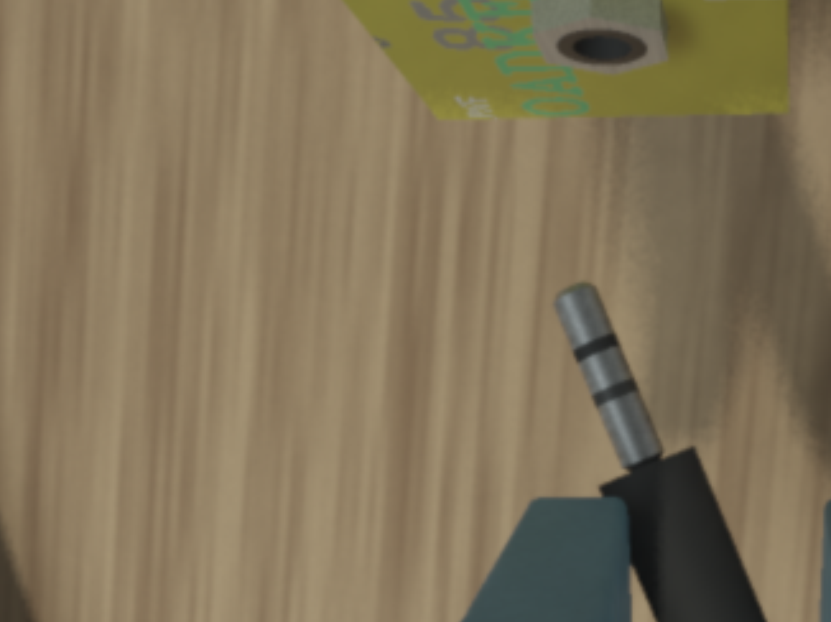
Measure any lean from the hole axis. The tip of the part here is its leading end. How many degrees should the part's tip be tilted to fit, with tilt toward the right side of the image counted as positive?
22.9°

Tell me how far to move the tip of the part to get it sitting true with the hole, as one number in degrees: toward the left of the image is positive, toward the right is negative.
-22.9°

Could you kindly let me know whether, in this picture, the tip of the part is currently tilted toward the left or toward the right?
The tip is tilted toward the left.

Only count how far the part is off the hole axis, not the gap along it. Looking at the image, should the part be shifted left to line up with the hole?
No

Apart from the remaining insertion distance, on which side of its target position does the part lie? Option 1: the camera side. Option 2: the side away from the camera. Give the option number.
2

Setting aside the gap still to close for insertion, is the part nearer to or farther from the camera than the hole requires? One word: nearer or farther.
farther

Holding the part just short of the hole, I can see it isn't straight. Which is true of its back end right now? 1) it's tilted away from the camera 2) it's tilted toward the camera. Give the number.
1
